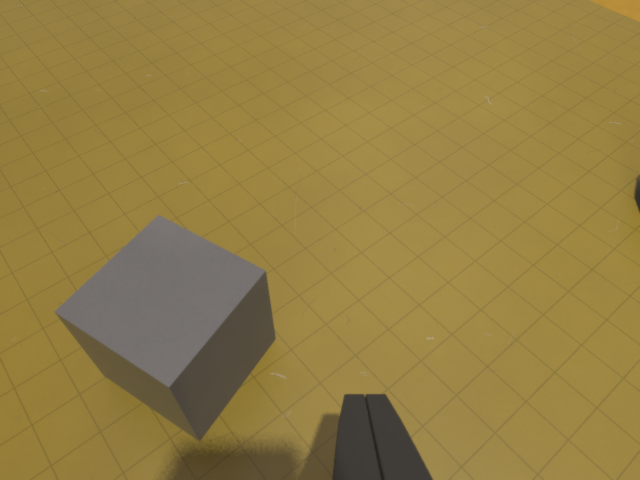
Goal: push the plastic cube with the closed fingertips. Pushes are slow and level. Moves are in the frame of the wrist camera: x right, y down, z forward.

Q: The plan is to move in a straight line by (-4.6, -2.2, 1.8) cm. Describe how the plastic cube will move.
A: It slides along with almost no turn.
